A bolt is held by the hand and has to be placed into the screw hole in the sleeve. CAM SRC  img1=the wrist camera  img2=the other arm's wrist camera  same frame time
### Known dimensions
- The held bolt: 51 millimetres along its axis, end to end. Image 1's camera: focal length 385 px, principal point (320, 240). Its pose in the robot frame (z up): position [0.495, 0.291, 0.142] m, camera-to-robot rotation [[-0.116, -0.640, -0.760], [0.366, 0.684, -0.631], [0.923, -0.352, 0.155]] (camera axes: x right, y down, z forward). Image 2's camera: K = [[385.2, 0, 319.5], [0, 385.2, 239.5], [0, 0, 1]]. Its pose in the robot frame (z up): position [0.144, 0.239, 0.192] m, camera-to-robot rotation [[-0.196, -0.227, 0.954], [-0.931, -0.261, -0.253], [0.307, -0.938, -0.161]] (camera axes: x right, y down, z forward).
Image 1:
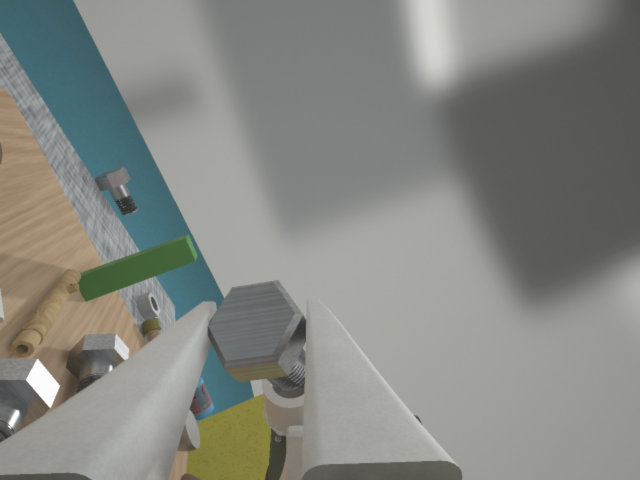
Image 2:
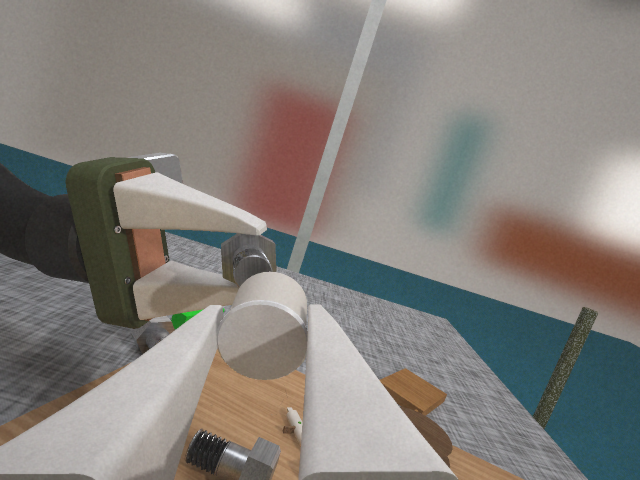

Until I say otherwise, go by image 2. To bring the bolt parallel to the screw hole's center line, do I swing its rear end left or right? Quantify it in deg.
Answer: right, 9°
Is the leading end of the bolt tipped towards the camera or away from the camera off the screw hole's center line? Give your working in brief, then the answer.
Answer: Leading end at (253, 274)
50 mm back along its center line: (247, 256)
If it were straight, that would be at (266, 239)
The difference has a component of 19.4 px away from the camera
At about 1.49 px/mm, that's 19.4 / 1.49 = 13.0 mm
Its rear end leans asin(13.0 / 50) = 15° that way, so its leading end points towards the camera
=> towards
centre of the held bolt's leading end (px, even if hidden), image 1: (289, 368)
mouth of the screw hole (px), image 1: (291, 379)
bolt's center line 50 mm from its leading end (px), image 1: (251, 320)
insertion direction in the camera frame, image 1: [0.01, 0.78, 0.62]
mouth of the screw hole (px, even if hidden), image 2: (271, 304)
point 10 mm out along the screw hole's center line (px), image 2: (273, 293)
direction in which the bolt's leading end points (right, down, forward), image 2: [0.24, 0.14, -0.96]
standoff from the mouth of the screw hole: 28.1 mm
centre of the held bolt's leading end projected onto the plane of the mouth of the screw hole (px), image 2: (243, 302)
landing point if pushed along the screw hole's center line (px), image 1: (292, 401)
